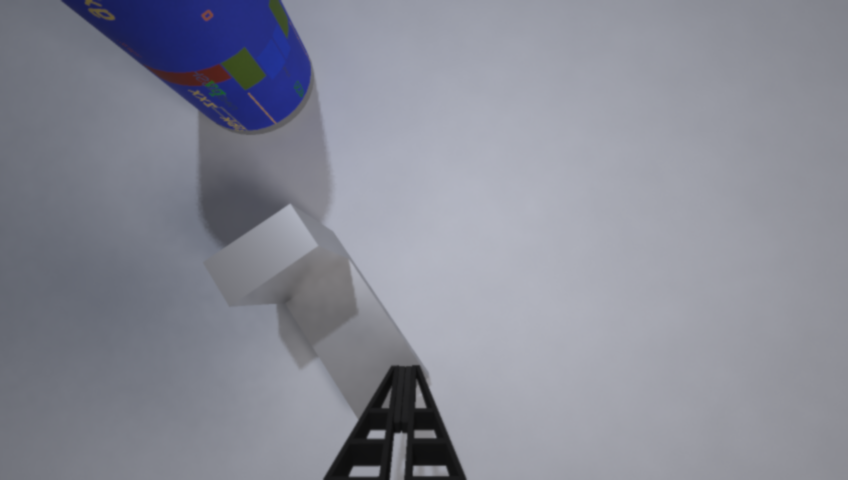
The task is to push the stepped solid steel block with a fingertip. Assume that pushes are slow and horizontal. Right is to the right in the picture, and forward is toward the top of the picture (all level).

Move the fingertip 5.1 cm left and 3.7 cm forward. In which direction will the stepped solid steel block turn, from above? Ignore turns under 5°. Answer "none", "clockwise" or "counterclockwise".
none
